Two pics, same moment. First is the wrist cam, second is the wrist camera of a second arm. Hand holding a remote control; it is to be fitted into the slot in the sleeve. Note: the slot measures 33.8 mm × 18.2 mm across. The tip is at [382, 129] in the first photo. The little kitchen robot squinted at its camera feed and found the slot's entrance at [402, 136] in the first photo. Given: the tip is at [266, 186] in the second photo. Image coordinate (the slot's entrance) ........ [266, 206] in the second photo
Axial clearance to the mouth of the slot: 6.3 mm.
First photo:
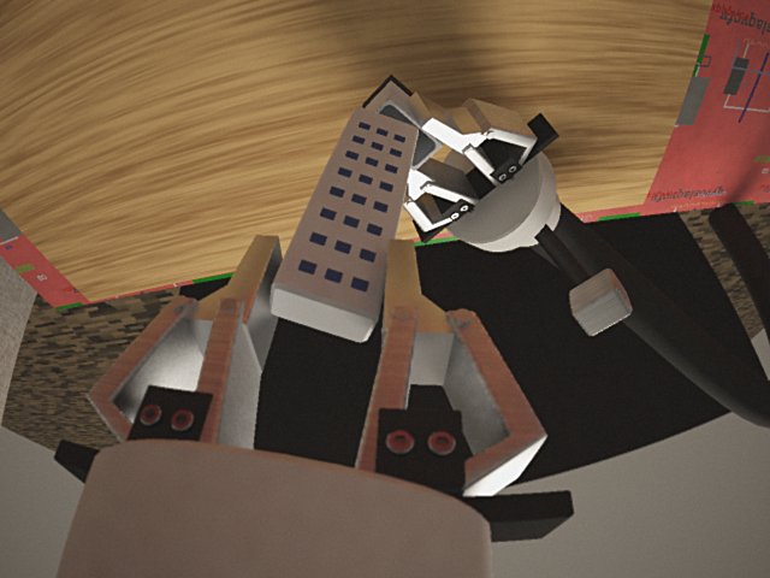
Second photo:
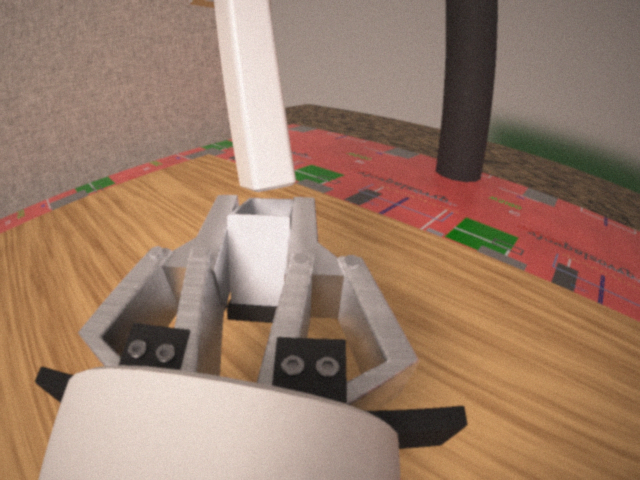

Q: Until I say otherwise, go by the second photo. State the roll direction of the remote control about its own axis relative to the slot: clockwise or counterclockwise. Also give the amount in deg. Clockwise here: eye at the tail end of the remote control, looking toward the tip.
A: Counterclockwise, 23 degrees

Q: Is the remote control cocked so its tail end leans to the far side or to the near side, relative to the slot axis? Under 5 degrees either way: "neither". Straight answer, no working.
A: neither

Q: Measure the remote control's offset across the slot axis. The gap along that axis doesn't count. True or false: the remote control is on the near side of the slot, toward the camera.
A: False

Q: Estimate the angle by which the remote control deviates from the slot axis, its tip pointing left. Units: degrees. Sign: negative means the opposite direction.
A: -10

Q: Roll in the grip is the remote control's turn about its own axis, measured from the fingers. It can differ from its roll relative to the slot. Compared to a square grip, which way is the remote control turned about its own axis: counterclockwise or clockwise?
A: Clockwise
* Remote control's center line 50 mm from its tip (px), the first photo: [361, 191]
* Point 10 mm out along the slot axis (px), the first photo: [401, 144]
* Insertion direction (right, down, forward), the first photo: [0.04, -0.68, 0.73]
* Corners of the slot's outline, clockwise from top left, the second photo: [233, 214], [251, 198], [292, 199], [285, 215]
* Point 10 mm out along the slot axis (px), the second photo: [266, 180]
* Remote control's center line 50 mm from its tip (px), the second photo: [248, 69]
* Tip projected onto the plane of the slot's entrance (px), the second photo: [266, 201]
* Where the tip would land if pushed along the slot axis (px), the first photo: [383, 124]

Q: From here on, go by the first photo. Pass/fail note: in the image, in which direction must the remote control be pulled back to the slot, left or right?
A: Right

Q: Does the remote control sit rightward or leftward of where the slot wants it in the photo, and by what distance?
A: Leftward, 10 mm
